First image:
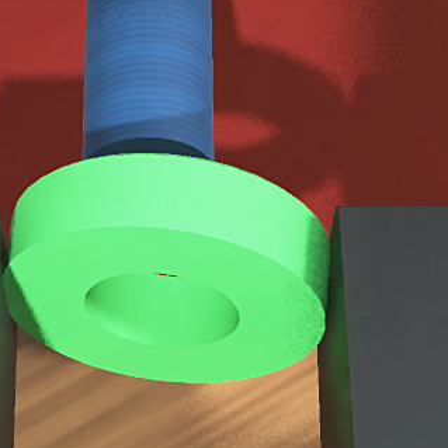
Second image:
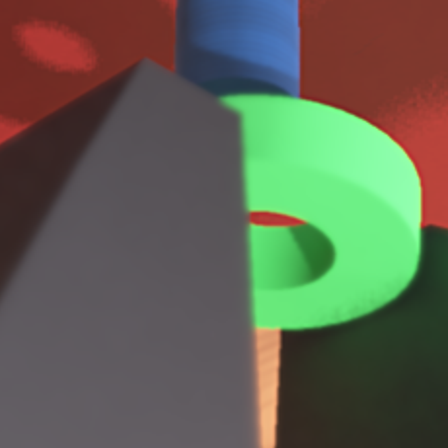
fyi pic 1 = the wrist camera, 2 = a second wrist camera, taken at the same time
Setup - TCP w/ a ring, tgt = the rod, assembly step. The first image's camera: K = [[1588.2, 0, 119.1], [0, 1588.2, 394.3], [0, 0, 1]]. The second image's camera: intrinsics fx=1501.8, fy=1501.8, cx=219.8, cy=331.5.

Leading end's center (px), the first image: (171, 239)
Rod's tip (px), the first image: (148, 174)
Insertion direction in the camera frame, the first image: [0.01, -0.91, 0.41]
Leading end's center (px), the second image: (268, 186)
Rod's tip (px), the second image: (236, 112)
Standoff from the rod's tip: 4.8 mm
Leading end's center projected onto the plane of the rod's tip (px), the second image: (267, 112)
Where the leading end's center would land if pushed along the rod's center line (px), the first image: (171, 161)

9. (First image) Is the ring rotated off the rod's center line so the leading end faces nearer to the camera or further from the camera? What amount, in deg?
0°

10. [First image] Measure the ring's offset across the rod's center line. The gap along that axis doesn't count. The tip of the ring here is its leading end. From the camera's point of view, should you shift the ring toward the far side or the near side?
The far side

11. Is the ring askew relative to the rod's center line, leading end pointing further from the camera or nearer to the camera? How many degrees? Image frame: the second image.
Further, 5°
